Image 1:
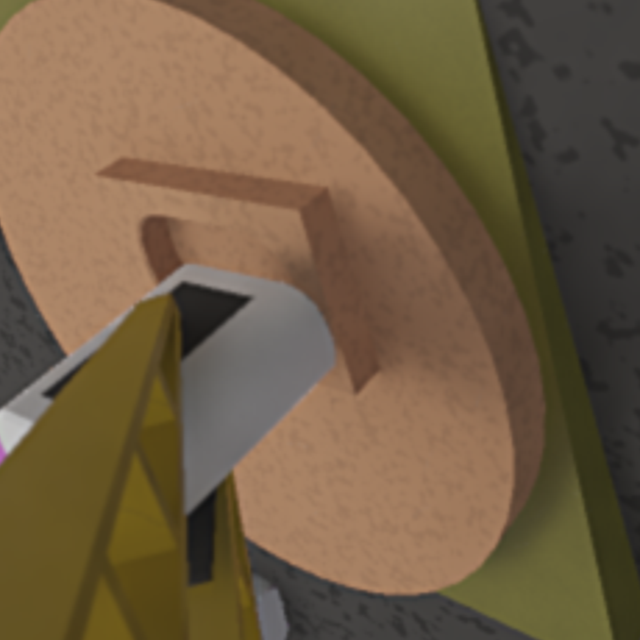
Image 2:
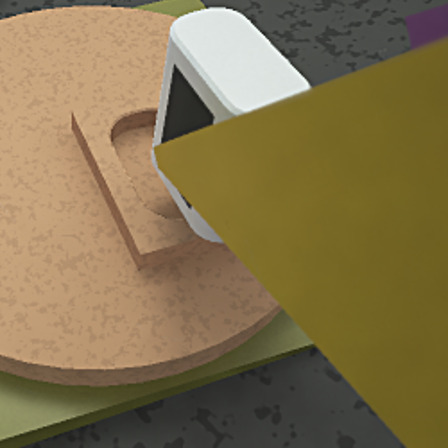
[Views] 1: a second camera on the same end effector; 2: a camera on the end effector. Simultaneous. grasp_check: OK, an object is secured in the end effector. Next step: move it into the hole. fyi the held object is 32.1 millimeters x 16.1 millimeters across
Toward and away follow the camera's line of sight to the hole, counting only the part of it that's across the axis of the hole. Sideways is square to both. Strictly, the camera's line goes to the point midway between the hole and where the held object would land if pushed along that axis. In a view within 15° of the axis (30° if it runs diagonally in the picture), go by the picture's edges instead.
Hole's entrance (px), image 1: [215, 278]
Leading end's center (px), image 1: [255, 314]
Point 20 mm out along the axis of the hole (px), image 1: [131, 347]
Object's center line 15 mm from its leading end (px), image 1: [189, 372]
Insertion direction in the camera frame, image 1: [0.65, -0.45, 0.61]
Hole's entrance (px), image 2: [164, 158]
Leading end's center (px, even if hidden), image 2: [202, 187]
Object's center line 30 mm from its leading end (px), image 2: [228, 91]
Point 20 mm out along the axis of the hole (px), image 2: [175, 102]
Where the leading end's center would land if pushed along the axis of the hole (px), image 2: [197, 204]
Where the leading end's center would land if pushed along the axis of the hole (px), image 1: [283, 289]

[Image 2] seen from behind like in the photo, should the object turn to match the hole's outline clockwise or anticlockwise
clockwise

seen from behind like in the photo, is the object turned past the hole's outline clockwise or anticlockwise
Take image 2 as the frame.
anticlockwise

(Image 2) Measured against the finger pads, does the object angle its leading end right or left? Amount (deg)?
0°

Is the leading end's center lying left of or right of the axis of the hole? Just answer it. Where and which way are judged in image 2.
Right

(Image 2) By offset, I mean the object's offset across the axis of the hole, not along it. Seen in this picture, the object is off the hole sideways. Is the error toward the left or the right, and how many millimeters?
Toward the right, 10.2 mm

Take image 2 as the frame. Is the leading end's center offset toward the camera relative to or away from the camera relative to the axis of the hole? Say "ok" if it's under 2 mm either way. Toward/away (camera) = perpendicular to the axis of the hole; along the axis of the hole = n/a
Toward

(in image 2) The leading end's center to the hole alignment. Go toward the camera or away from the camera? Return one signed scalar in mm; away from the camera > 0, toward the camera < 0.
12.7

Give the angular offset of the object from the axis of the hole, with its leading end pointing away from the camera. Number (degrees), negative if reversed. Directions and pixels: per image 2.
0

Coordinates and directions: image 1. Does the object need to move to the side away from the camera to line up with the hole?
Yes
